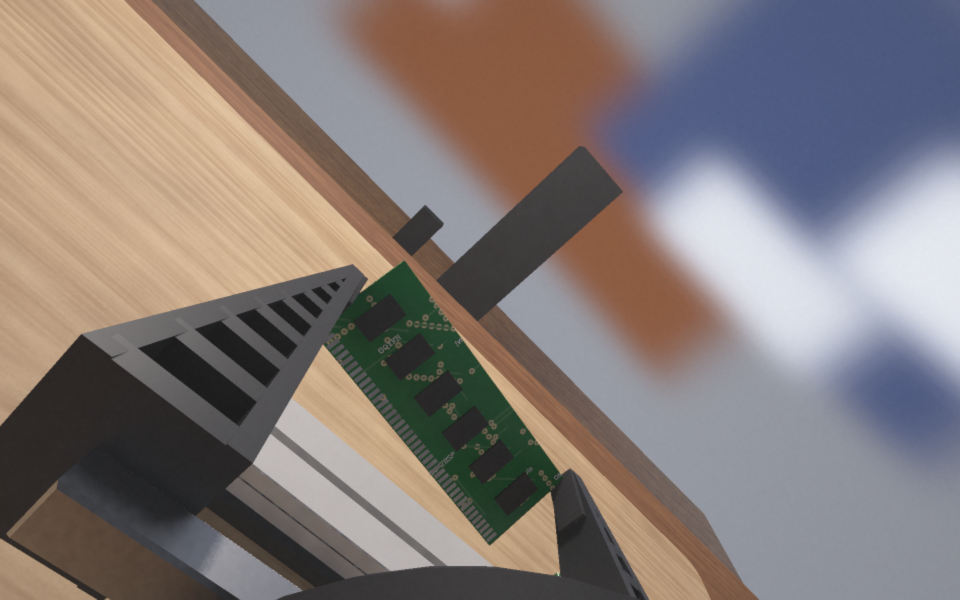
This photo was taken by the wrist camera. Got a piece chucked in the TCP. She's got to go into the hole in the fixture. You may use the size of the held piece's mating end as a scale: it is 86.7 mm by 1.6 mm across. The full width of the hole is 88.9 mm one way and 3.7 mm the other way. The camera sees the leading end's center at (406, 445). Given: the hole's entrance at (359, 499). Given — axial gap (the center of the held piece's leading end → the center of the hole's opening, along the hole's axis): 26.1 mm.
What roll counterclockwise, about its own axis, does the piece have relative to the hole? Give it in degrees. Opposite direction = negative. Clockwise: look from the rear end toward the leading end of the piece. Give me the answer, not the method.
2

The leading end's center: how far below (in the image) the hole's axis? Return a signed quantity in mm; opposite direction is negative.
-3.3

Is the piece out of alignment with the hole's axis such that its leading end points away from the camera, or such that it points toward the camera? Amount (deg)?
toward, 24°

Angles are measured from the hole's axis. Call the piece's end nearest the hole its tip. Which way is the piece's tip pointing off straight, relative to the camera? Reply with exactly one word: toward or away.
toward

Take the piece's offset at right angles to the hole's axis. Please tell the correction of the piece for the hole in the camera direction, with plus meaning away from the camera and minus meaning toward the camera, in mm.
+3.5 mm

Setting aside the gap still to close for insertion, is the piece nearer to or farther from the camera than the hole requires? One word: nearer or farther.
nearer
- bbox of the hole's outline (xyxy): [241, 404, 460, 585]
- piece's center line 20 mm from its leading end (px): (460, 400)
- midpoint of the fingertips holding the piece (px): (465, 389)
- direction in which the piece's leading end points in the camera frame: [-0.77, 0.60, -0.19]
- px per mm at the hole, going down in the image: 3.3
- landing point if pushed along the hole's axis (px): (346, 495)
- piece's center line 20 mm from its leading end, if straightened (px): (455, 403)
